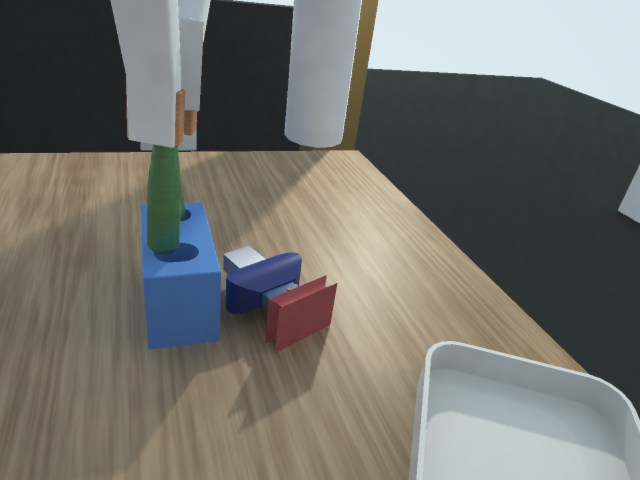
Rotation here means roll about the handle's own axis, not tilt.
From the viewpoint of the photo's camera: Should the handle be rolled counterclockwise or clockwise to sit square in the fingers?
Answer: Clockwise

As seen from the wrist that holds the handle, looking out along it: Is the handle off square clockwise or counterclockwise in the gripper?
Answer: Counterclockwise

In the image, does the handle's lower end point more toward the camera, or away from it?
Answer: Away
